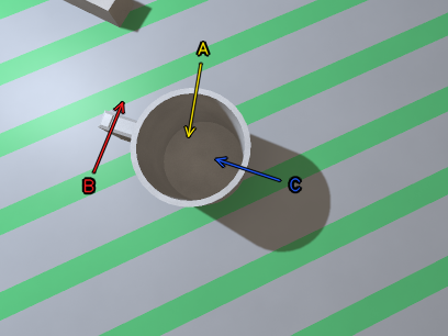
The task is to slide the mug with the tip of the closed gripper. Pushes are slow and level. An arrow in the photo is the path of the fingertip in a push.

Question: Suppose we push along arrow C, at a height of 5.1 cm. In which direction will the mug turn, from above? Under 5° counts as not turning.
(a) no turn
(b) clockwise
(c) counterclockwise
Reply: a
